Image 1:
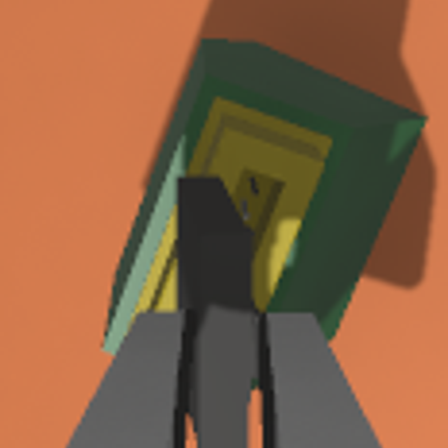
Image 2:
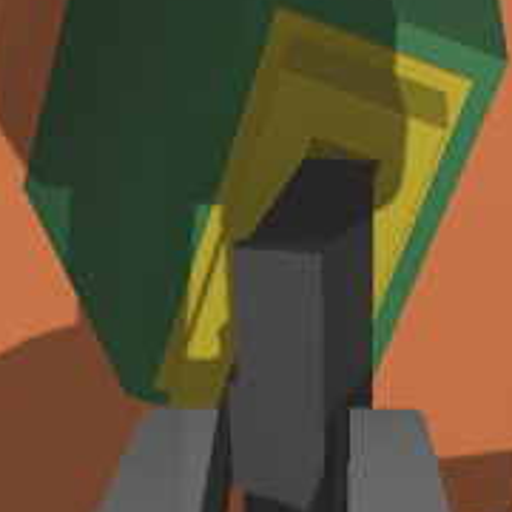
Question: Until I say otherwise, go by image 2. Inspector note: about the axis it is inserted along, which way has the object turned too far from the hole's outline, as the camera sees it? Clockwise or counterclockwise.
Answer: counterclockwise
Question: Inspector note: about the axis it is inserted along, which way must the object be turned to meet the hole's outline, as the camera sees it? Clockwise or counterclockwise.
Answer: clockwise
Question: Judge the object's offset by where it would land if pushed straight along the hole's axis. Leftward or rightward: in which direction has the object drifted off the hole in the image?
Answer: Rightward
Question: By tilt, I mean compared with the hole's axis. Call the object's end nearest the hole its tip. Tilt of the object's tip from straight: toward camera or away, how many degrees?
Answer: Away, 2°
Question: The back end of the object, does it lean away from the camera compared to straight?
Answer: No
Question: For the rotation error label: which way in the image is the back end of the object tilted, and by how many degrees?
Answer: Left, 8°
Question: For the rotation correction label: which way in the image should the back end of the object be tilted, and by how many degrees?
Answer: Right, 8°
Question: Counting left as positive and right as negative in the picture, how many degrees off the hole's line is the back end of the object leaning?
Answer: 8°
